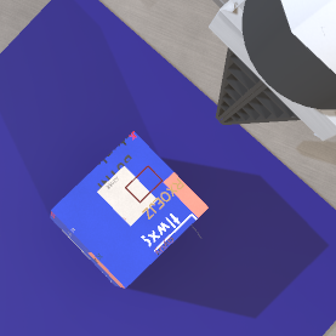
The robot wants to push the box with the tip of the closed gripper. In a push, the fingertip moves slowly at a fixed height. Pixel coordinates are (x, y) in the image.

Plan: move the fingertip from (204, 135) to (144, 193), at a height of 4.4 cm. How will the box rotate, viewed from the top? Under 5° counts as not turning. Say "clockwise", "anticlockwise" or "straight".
straight
